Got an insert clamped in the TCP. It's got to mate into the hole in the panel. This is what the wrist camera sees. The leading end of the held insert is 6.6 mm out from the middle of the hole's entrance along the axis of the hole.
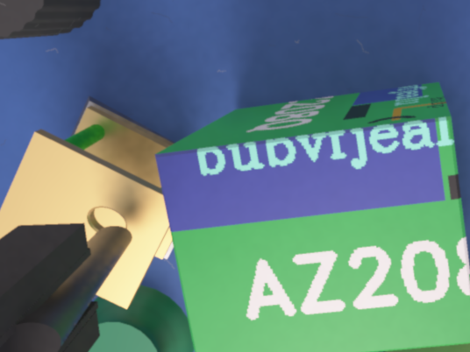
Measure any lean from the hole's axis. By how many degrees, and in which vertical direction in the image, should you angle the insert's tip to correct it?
9° up
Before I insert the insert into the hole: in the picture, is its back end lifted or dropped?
Lifted
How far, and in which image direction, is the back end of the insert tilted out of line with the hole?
11° to the right
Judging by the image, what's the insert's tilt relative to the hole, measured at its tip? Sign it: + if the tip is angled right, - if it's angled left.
-11°
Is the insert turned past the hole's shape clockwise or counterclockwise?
counterclockwise
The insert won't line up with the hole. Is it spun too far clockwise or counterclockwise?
It's spun 30° too far counterclockwise.
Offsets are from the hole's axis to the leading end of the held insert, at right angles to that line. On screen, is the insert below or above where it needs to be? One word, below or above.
below
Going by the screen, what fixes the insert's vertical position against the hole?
Bring it higher
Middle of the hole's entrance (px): (107, 222)
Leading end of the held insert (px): (112, 238)
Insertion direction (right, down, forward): [0.00, -0.22, 0.98]
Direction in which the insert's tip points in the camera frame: [-0.19, -0.06, 0.98]
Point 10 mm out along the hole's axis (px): (91, 237)
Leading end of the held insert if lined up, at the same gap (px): (97, 231)
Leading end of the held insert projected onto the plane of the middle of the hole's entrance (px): (122, 228)
